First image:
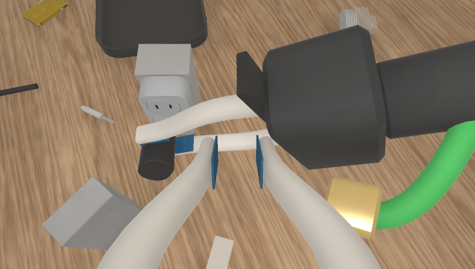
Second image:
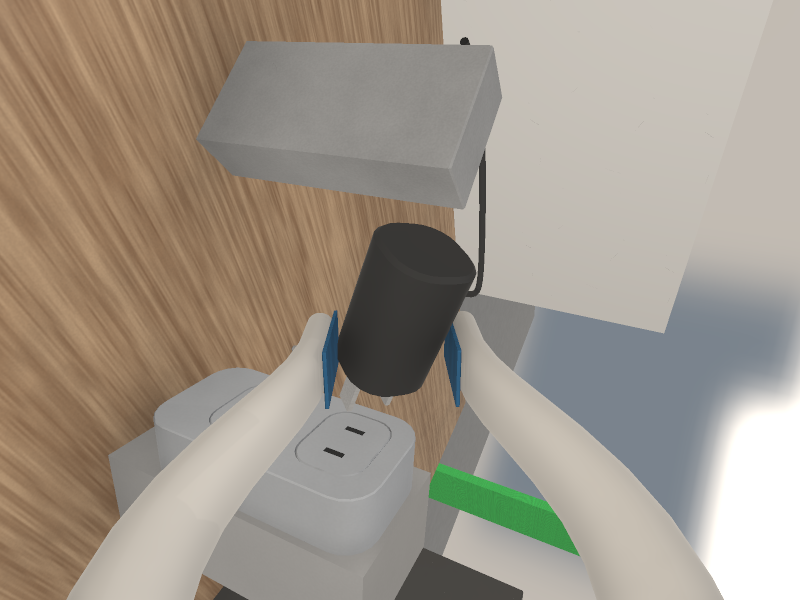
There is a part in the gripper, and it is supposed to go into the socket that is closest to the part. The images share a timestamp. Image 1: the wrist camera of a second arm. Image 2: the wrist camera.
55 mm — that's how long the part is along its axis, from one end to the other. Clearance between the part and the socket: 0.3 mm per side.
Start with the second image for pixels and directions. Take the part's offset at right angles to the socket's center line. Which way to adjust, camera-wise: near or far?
Far.
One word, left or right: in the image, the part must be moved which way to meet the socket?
left
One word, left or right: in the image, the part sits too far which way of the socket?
right
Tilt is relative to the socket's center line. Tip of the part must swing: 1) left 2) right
2
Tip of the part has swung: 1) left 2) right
1
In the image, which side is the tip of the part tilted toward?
Left
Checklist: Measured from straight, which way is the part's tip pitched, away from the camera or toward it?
The tip is pitched 14° away from the camera.
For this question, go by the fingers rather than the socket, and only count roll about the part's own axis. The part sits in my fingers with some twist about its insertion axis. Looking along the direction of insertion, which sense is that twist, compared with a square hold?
Counterclockwise
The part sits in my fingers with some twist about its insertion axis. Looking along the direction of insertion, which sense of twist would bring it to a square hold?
Clockwise
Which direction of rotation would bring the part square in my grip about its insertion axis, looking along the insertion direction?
Clockwise
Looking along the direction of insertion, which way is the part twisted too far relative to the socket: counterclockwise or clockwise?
clockwise
